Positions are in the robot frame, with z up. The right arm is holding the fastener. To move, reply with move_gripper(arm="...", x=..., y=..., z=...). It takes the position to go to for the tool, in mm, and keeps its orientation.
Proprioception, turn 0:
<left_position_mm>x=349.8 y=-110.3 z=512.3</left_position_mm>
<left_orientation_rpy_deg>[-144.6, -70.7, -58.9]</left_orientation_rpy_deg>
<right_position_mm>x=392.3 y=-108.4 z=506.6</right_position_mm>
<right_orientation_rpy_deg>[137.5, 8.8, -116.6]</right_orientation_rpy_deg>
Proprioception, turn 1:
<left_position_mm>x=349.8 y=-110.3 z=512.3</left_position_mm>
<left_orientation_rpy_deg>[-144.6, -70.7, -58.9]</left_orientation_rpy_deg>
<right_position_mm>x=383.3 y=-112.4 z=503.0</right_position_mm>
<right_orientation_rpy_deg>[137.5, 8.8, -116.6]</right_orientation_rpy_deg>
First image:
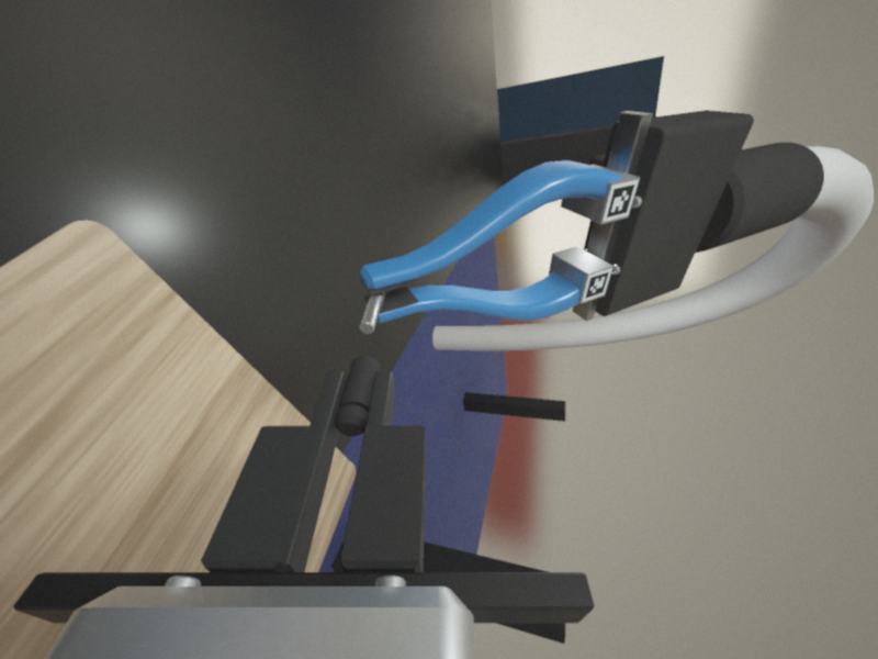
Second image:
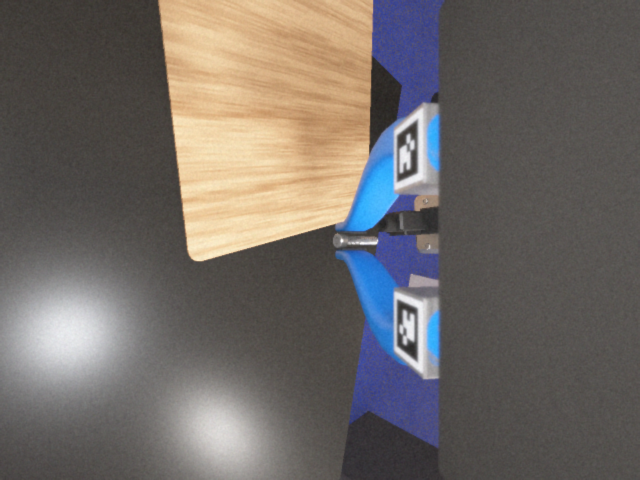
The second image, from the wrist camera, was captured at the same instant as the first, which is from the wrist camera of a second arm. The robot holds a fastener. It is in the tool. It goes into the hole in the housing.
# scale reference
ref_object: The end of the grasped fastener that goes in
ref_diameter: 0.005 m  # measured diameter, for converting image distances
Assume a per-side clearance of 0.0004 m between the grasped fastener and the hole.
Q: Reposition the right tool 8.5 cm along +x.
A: move_gripper(arm="right", x=468.3, y=-112.4, z=503.0)
